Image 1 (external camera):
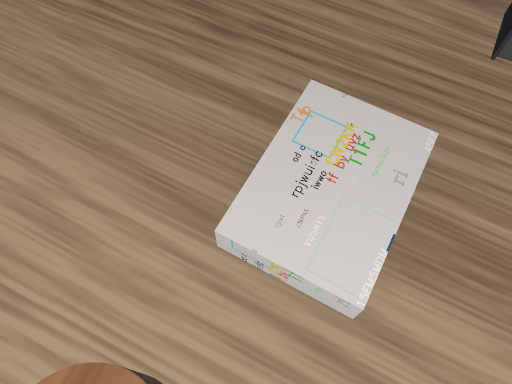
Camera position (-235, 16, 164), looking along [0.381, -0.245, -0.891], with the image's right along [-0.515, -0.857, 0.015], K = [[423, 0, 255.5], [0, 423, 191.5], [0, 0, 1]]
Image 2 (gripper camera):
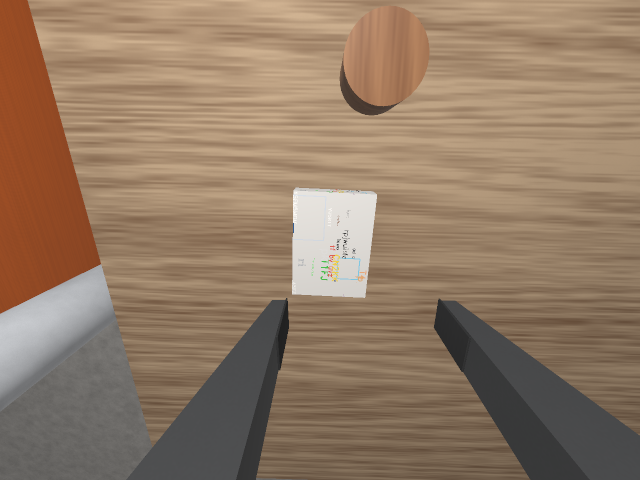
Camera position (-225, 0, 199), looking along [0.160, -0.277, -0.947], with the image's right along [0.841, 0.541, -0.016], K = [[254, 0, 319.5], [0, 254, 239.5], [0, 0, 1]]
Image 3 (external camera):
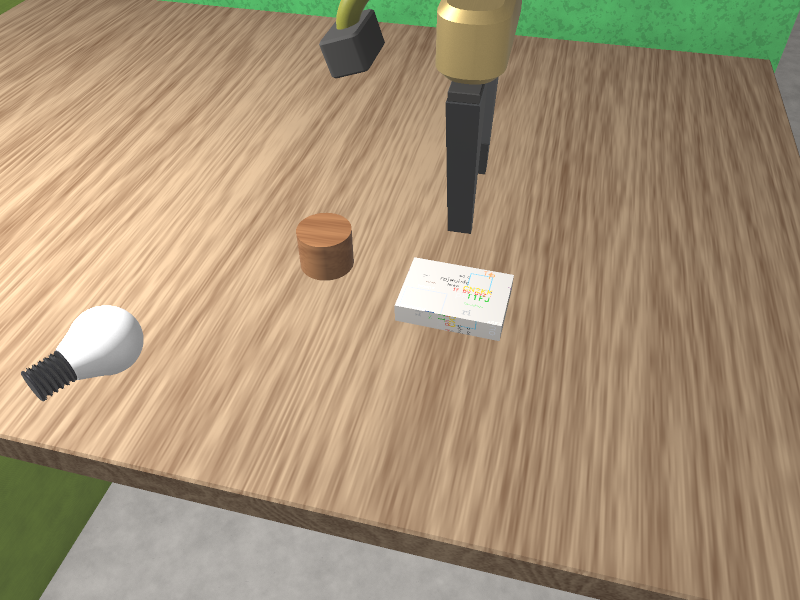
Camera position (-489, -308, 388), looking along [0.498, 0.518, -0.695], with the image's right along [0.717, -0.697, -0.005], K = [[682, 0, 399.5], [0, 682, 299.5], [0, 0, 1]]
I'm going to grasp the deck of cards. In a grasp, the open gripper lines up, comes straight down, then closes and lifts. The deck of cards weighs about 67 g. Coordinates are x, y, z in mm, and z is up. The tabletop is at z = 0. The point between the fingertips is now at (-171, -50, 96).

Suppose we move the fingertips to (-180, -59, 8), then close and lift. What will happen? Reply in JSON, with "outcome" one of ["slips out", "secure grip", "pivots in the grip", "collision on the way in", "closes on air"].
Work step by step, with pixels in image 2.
Open fingertips: (287, 250) and (373, 250)
Their height above the table: 8 mm
Way in: clear.
The fingers overlap it by 9 mm from their tips.
Width at the pads: 59 mm
Once gripped, the pads press on it head-on.
Weight: about 67 g
Center of mass: (331, 244), 6 mm horizontally from the middle of where it's gripped
The pads can hold that.
Answer: {"outcome": "secure grip"}
